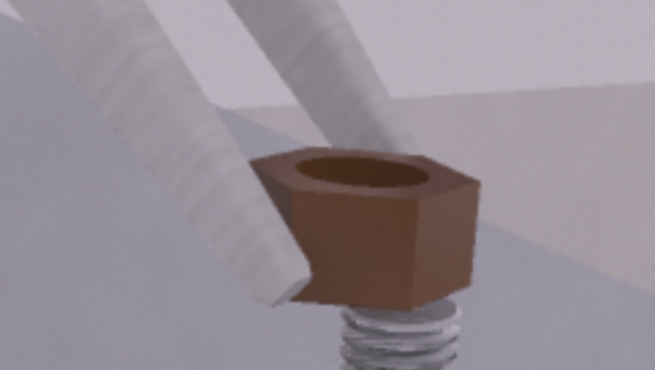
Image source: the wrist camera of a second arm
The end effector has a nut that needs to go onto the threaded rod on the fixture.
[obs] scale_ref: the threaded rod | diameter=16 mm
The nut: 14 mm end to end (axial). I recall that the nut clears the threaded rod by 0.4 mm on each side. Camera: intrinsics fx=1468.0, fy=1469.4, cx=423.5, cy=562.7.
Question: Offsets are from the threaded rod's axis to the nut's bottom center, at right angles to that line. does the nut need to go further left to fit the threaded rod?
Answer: no
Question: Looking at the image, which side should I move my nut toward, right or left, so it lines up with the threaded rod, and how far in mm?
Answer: Right, 6.0 mm
